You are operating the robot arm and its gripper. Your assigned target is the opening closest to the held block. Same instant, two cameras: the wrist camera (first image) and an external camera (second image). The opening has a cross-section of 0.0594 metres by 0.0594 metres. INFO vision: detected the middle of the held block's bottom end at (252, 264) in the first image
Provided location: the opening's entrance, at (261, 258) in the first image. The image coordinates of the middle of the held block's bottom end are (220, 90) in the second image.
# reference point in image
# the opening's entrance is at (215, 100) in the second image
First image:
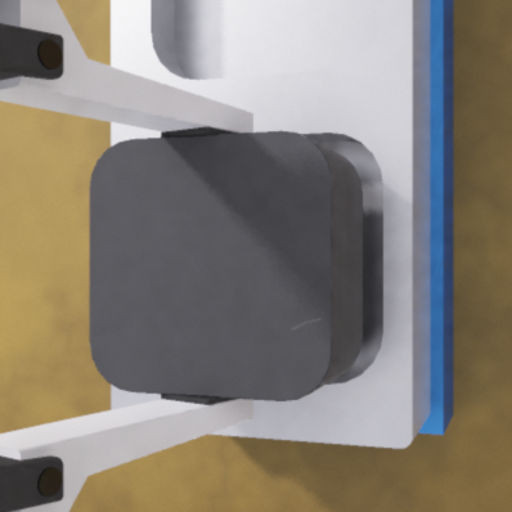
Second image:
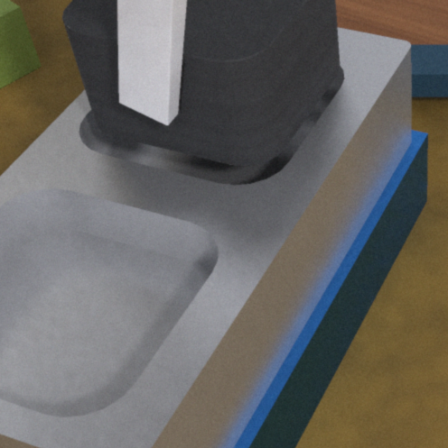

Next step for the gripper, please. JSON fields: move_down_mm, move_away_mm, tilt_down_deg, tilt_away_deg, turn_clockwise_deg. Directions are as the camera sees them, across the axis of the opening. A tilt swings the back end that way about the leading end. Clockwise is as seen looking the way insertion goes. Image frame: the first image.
{"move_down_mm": -1.4, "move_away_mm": -1.5, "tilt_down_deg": 0, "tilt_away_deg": 0, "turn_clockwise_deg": 0}
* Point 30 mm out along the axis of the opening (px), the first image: (214, 258)
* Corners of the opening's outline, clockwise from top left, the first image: (150, 141), (383, 129), (383, 387), (150, 375)
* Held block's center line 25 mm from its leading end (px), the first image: (212, 265)
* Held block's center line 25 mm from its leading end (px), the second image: (204, 5)
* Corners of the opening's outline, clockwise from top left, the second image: (173, 23), (359, 61), (265, 195), (59, 143)
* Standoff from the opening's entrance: 2.5 mm
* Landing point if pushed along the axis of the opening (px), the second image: (222, 98)
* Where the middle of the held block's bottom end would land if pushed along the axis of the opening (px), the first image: (255, 264)

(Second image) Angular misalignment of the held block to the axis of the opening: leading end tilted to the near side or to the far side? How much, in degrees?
0°
